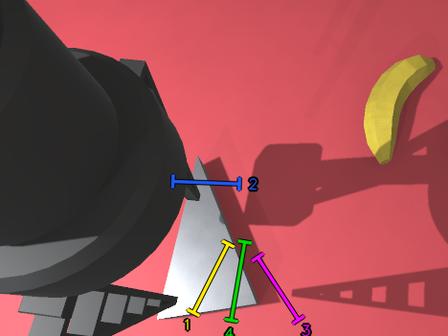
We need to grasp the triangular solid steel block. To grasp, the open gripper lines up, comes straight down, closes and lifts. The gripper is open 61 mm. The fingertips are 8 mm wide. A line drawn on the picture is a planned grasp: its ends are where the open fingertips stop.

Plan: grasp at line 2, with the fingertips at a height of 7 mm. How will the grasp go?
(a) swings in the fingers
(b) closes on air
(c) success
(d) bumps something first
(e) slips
a
